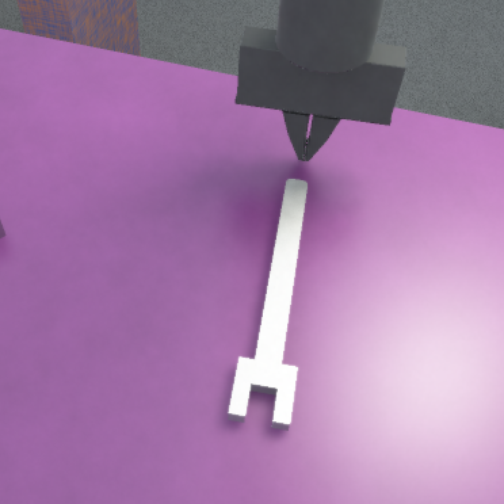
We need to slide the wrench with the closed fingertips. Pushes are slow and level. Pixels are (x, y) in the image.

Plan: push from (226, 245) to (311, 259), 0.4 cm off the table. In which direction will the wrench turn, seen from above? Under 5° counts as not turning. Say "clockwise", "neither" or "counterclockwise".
clockwise
